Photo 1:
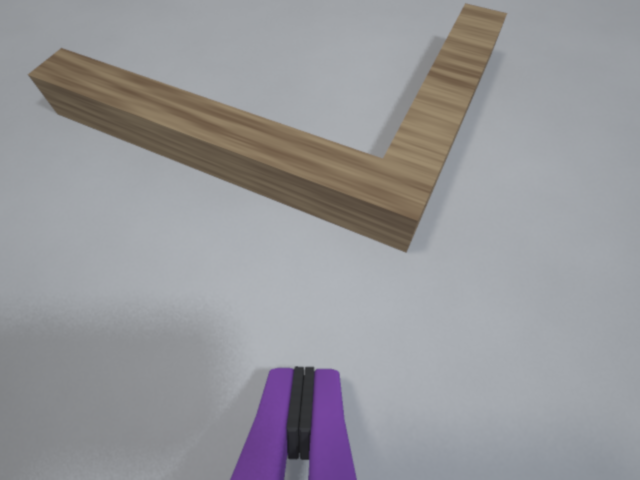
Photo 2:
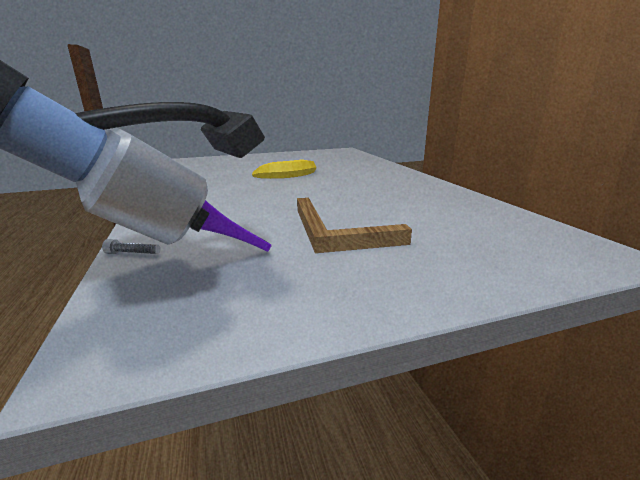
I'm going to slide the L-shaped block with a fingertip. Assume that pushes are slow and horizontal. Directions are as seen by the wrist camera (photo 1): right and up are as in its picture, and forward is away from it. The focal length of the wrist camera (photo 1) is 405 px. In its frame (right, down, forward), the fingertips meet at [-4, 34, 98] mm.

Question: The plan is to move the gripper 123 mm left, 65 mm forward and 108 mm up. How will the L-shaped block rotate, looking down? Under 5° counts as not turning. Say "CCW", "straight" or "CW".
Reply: straight

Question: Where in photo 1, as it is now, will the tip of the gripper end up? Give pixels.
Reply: [6, 55]
